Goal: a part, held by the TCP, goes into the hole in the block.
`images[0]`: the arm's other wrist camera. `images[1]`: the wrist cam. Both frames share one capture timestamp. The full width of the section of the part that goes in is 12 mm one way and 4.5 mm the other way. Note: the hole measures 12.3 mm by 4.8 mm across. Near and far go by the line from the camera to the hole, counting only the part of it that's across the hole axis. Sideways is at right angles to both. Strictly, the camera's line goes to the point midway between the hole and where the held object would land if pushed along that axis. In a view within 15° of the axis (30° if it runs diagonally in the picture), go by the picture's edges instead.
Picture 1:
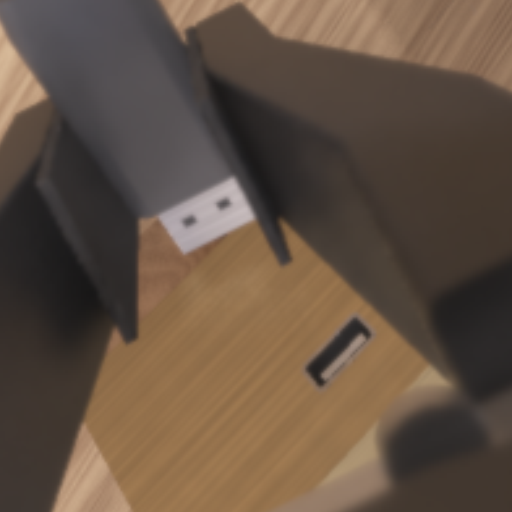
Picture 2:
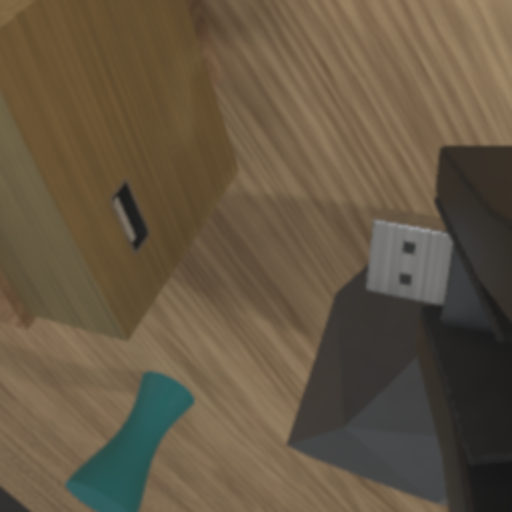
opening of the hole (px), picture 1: (338, 351)
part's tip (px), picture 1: (217, 224)
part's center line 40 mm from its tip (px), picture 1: (94, 30)
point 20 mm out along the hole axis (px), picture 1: (288, 298)
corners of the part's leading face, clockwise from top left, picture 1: (177, 231), (251, 194), (259, 217), (183, 255)
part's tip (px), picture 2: (373, 248)
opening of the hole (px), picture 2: (130, 217)
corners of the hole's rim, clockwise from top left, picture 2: (126, 180), (148, 233), (135, 251), (111, 199)
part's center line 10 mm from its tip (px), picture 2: (439, 261)
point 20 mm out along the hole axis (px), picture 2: (231, 231)
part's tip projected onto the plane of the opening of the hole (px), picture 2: (130, 217)
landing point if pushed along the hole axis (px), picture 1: (338, 351)
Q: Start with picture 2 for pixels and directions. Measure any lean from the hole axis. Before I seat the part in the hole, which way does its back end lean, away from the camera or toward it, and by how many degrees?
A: Away from the camera, by 6 degrees.
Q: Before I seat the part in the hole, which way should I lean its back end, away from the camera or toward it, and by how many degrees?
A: Toward the camera, by 6 degrees.
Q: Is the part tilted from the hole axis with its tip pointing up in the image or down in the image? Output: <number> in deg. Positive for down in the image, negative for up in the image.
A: -5
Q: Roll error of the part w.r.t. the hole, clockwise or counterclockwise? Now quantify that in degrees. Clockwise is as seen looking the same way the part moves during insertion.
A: clockwise, 17°
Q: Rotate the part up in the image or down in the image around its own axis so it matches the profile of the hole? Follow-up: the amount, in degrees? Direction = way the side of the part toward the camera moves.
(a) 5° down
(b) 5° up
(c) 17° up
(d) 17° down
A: d
